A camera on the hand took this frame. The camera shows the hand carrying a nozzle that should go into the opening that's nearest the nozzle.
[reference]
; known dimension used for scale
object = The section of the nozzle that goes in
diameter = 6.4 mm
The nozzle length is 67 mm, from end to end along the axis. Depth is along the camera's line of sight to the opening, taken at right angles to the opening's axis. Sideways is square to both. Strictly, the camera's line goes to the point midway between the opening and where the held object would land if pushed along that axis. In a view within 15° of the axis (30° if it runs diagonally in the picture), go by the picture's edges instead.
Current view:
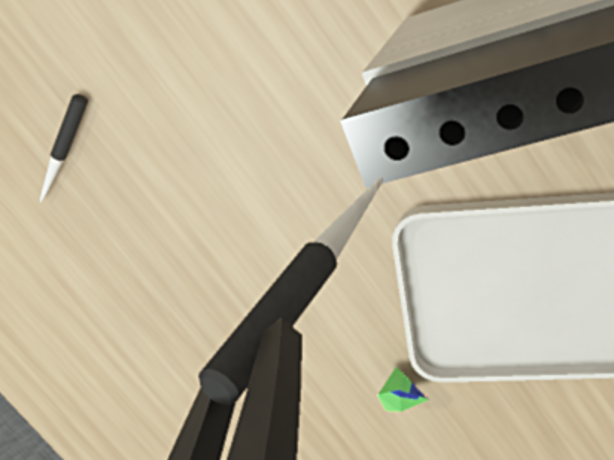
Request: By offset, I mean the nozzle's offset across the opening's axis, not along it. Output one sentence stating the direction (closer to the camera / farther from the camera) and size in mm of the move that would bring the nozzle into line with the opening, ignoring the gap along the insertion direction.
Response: Move it 3.3 mm farther from the camera.
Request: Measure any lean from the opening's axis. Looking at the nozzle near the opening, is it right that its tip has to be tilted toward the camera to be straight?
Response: No
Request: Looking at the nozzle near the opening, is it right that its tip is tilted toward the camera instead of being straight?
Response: Yes
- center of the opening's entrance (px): (396, 148)
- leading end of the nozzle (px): (381, 179)
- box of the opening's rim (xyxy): [383, 135, 409, 160]
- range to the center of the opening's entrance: 21.0 cm
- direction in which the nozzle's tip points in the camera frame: [0.40, -0.52, 0.75]
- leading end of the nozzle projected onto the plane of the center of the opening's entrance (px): (400, 137)
